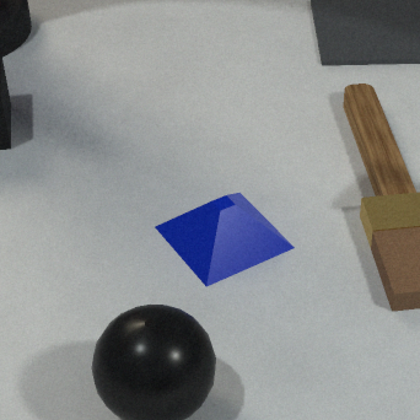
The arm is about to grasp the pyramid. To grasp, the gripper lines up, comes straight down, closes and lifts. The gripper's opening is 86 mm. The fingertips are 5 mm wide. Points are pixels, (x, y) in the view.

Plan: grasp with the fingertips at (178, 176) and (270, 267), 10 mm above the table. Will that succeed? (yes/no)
no
